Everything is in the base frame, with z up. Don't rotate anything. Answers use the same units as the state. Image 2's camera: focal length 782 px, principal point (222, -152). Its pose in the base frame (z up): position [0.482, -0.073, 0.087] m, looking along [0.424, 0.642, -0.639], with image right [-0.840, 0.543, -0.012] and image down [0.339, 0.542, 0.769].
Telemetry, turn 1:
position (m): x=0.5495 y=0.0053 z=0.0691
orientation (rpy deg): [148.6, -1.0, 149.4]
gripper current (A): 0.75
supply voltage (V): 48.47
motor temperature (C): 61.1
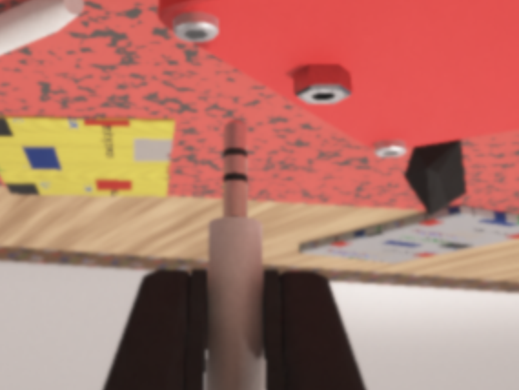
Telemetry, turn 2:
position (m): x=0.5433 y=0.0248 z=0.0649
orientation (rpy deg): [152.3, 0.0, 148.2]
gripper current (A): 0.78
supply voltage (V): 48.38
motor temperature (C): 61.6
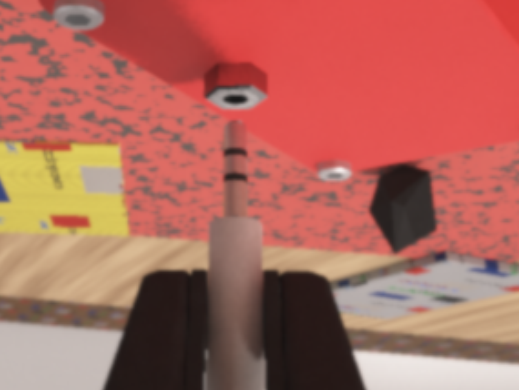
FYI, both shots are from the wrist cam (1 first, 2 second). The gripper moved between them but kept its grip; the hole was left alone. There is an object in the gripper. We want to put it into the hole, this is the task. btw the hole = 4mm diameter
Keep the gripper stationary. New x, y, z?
x=0.5433 y=0.0248 z=0.0649

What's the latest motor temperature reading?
61.6 C

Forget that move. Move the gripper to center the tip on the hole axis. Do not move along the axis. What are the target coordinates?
x=0.5434 y=0.0250 z=0.0649
